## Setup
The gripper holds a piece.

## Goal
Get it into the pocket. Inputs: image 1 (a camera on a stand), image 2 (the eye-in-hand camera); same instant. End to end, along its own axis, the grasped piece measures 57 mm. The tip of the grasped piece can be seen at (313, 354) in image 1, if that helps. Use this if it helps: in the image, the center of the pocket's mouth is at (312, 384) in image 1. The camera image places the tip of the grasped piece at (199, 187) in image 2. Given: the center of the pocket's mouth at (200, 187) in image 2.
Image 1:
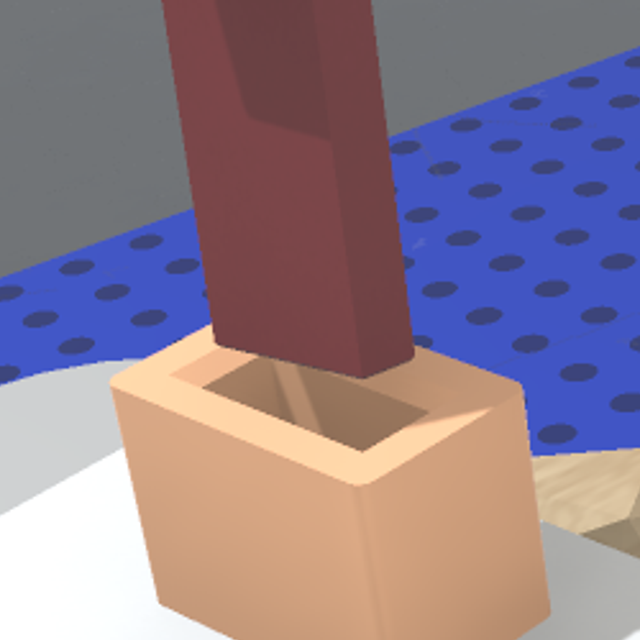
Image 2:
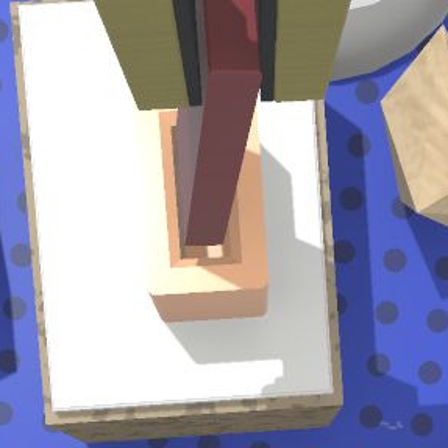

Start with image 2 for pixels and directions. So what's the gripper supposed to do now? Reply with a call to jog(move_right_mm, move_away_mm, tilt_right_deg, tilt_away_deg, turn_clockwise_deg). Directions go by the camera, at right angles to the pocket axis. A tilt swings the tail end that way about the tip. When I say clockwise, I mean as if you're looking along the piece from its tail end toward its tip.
jog(0.2, 1.1, -8, -6, 0)
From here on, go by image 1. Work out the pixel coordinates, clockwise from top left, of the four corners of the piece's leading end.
(221, 346), (267, 329), (409, 361), (363, 379)
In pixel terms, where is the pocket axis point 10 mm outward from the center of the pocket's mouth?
(296, 294)
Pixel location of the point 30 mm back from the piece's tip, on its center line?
(271, 52)
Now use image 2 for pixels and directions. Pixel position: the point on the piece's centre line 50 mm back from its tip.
(224, 22)
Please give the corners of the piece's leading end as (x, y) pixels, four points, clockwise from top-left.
(178, 131), (211, 130), (220, 243), (186, 244)
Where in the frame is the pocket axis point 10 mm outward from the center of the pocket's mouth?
(197, 169)
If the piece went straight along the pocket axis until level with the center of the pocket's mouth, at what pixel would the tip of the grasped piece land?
(200, 194)
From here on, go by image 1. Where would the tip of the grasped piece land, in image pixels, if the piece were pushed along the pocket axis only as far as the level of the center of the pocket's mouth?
(319, 387)
